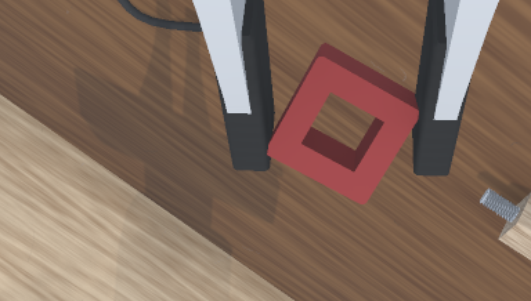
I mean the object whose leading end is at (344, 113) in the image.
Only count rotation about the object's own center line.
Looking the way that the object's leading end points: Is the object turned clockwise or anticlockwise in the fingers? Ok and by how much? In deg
clockwise, 27.7°
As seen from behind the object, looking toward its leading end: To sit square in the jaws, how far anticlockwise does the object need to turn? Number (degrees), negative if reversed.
27.7
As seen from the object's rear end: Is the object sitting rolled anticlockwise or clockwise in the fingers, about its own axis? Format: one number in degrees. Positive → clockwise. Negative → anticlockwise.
27.7
